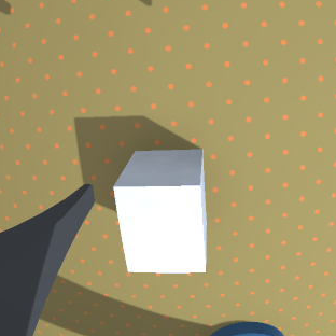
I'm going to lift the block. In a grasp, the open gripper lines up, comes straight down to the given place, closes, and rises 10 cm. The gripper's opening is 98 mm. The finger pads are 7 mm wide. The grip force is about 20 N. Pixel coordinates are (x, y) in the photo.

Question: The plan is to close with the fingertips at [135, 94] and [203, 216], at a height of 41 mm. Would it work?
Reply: No
